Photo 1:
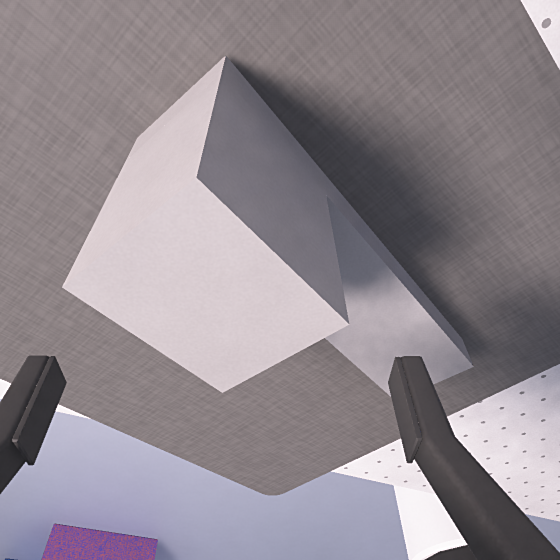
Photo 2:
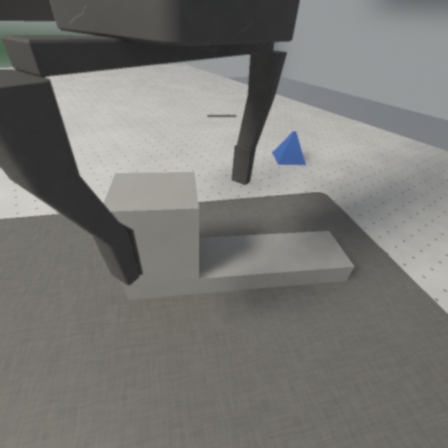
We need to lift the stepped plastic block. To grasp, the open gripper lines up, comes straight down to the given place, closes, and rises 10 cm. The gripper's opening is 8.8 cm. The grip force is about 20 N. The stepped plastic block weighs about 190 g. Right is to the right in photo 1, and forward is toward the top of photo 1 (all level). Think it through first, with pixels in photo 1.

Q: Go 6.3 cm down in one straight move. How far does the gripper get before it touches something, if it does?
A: Path of the gripper's tip: (228, 369) to (239, 233)
Height above the table: 6.7 cm to 0.4 cm
After 5.2 cm, a finger hits the stepped plastic block at (367, 242).
Answer: About 5.2 cm
